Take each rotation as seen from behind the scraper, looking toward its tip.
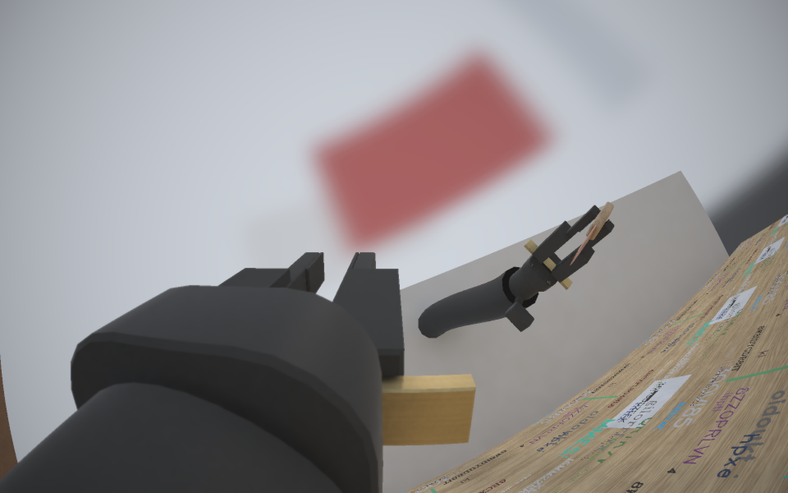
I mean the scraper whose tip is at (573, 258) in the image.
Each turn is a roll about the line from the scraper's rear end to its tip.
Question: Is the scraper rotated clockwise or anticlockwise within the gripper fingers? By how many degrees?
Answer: 17° clockwise

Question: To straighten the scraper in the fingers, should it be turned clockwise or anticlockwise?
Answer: anticlockwise
